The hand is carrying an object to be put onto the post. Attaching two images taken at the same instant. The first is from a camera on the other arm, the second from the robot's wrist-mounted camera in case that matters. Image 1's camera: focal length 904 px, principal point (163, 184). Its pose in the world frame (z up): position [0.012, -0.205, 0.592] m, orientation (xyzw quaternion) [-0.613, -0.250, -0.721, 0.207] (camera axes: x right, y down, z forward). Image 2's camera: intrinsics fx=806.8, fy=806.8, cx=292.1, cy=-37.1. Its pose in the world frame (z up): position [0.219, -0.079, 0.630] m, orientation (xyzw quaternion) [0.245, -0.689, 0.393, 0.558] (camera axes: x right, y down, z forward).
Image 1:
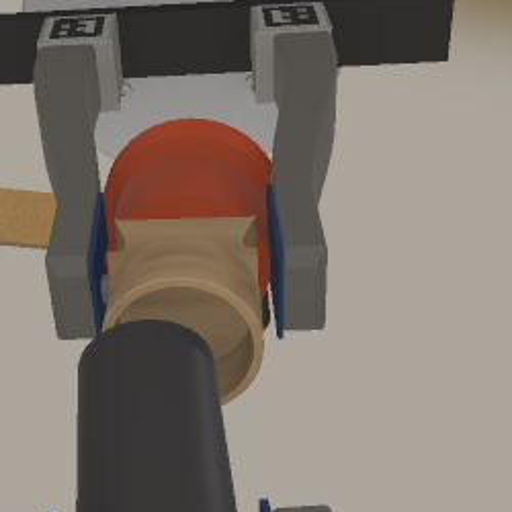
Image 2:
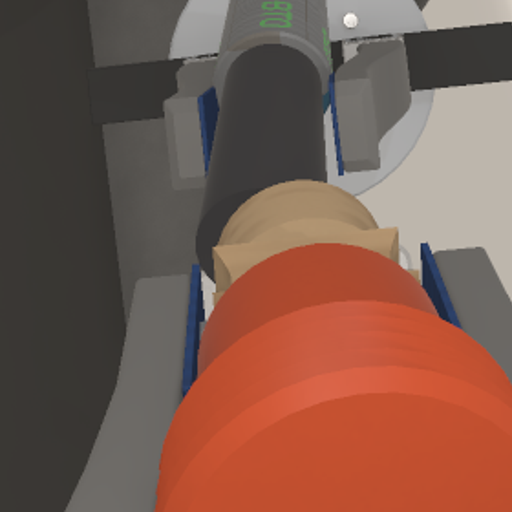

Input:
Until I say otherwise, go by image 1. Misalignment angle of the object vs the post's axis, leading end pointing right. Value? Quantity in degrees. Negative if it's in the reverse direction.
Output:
-7
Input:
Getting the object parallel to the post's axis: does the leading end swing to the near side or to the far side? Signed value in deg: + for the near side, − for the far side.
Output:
-12
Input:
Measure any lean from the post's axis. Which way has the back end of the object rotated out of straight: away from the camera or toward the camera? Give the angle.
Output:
Away from the camera, 12°
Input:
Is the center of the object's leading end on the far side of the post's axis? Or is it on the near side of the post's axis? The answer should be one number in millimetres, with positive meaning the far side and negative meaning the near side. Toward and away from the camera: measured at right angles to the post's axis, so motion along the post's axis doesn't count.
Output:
-0.4
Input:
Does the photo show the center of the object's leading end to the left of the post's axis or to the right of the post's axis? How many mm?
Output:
Right, 5.1 mm
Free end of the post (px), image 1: (146, 368)
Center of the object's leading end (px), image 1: (181, 348)
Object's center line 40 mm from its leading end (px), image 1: (191, 219)
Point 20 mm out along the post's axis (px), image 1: (139, 272)
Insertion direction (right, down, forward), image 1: [0.07, 0.58, -0.81]
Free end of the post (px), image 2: (263, 246)
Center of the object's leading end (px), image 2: (300, 260)
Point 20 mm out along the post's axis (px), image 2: (256, 360)
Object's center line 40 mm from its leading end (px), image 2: (349, 486)
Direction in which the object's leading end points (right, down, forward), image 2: [-0.10, -0.12, 0.99]
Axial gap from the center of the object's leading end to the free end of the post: 2.7 mm
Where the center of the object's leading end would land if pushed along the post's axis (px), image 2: (300, 247)
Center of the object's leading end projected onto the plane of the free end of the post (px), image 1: (183, 363)
